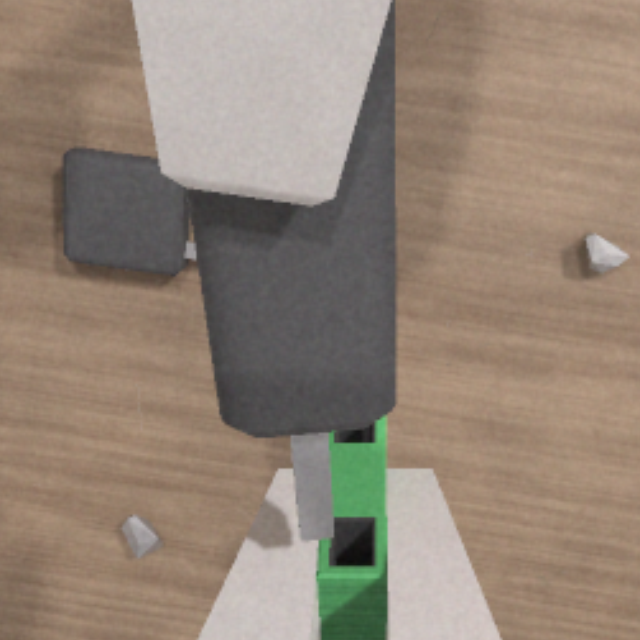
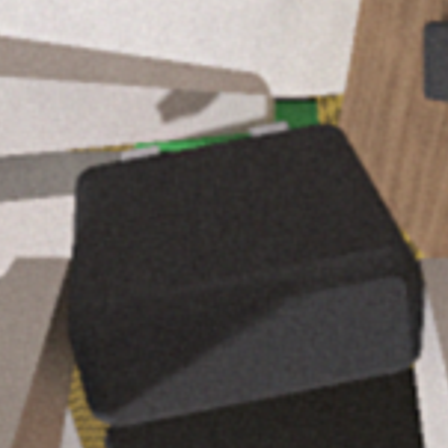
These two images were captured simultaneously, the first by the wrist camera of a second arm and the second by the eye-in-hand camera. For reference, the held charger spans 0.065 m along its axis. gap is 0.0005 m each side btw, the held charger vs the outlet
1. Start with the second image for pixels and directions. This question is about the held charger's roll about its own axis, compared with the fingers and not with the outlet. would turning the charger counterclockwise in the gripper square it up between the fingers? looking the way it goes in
no

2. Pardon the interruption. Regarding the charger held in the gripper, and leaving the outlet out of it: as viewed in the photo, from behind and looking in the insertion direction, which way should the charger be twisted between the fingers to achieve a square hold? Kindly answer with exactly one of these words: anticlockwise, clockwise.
clockwise

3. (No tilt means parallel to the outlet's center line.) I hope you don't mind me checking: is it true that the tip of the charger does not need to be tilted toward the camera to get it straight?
No

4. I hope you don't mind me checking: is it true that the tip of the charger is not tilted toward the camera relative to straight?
Yes

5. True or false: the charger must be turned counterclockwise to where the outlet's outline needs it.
False

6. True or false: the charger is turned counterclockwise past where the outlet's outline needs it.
True

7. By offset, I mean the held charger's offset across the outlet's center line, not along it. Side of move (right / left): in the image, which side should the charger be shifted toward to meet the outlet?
Right

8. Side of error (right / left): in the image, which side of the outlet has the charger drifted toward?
Left

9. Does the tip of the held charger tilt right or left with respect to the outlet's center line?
left

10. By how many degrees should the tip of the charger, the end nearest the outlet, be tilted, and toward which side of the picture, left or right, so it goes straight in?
8° to the right

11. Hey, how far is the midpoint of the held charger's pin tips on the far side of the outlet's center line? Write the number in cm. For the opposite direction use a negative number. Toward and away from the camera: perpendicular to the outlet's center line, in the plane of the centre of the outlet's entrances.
-0.5

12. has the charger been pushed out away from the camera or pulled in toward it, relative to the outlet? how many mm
pulled in toward the camera, 5 mm
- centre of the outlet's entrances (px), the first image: (354, 478)
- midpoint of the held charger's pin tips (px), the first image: (308, 469)
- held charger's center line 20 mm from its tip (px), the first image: (297, 332)
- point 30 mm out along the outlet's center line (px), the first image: (349, 293)
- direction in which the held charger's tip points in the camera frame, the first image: [0.02, 0.79, 0.62]
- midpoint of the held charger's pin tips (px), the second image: (205, 146)
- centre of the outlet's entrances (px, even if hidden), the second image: (228, 164)
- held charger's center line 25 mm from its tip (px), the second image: (220, 207)
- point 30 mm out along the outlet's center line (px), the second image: (221, 243)
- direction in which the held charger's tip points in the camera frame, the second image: [-0.14, -0.47, 0.87]
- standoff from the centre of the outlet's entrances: 0.5 cm
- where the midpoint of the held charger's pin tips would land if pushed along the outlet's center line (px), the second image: (207, 134)
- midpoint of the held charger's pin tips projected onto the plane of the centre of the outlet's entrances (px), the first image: (310, 498)
